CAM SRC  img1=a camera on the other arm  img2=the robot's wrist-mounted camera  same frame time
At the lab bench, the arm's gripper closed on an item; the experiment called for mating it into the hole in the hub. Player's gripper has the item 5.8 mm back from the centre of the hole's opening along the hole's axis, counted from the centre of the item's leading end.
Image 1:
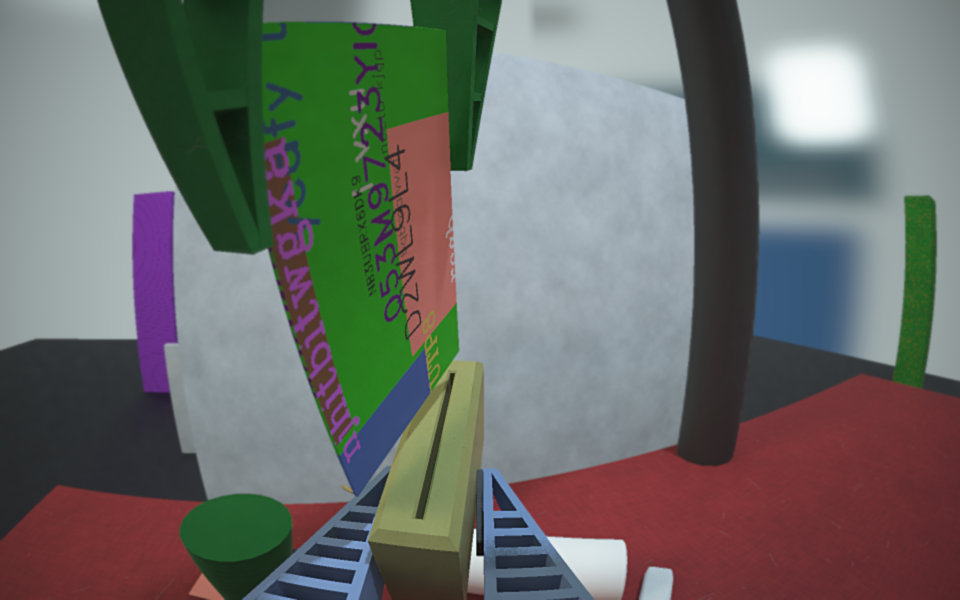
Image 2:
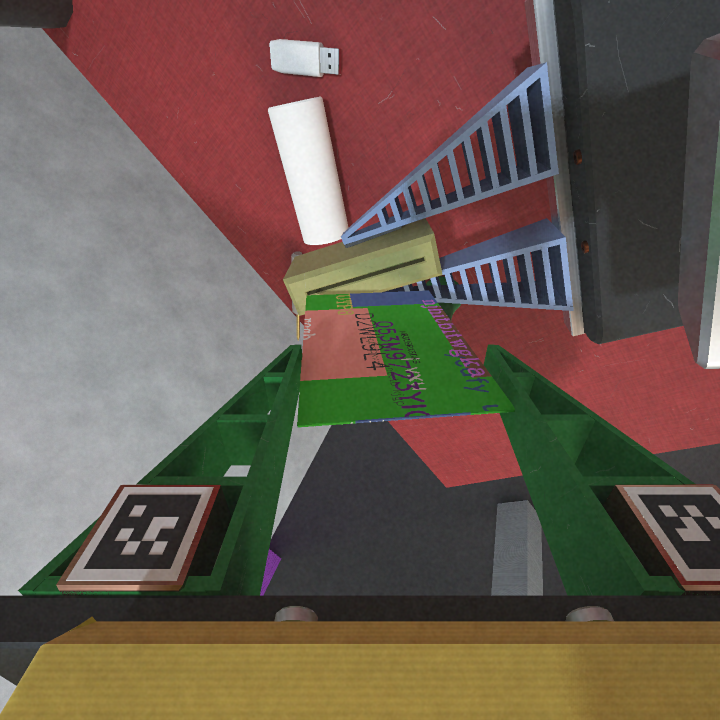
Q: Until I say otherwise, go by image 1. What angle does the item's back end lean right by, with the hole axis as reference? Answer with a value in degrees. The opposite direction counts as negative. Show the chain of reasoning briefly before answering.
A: Tip at (414, 414)
50 mm back along its center line: (386, 224)
If it were straight, that would be at (393, 214)
The difference has a component of 6.8 px left
At about 5.24 px/mm, that's 6.8 / 5.24 = 1.3 mm
Its back end leans asin(1.3 / 50) = 1° that way, so its tip points right
=> -1
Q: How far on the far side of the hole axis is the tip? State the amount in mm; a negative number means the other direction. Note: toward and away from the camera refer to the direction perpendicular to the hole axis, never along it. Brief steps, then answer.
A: Image 1: tip at (414, 414), hole at (438, 431)
Image 2: tip at (368, 293), hole at (364, 277)
Let g be the gap along the axis, d the offset away from image 1's camera, and s the offset to the right in image 1
s ≈ -5.6 mm
In image 1 it looks 4.9 mm out along the axis: 0.73 g + 0.68 d + 0.02 s = 4.9
In image 2 it looks 2.1 mm across the axis (right is positive): -0.83 d - 0.55 s = 2.1
Solving: g = 5.8 mm, d = 1.2 mm
=> 1.2
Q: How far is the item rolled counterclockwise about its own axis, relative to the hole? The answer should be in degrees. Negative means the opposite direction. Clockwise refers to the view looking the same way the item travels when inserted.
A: -17
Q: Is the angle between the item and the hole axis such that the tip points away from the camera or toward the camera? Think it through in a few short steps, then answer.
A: If it were straight, the item would be seen about 50° from end-on
It's seen about 43° from end-on
Its back end leans 50 - 43 = 7° toward the camera, so its tip points away from the camera
=> away
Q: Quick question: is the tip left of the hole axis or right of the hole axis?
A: left
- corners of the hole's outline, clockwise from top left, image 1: (449, 372), (455, 372), (423, 515), (415, 514)
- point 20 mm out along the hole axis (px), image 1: (432, 368)
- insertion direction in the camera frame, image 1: [0.01, 0.91, 0.42]
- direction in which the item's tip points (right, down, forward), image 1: [0.01, 0.85, 0.53]
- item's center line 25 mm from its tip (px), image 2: (376, 316)
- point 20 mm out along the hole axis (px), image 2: (363, 295)
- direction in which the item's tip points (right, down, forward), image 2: [-0.11, -0.51, 0.85]
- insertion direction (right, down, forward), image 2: [0.01, -0.55, 0.84]
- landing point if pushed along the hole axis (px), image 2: (368, 288)
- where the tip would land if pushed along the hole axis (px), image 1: (416, 430)
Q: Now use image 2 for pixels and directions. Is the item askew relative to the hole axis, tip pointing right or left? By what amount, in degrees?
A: 7° left
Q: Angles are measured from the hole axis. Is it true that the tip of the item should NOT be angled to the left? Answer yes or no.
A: yes
